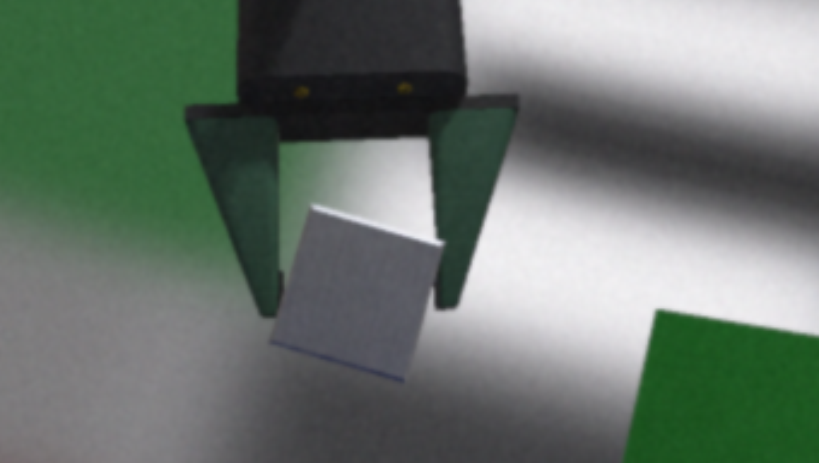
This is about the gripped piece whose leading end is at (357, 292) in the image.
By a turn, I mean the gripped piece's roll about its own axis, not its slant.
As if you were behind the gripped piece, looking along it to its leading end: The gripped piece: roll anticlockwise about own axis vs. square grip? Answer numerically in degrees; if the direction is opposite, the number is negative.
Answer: 18

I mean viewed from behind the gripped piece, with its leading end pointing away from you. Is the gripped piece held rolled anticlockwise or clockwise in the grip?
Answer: Anticlockwise

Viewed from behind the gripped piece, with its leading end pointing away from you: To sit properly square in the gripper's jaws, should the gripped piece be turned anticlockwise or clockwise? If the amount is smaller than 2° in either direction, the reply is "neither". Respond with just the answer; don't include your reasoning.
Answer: Clockwise

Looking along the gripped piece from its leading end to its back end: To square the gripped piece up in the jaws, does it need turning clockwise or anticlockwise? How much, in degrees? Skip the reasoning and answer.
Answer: Anticlockwise, 18°
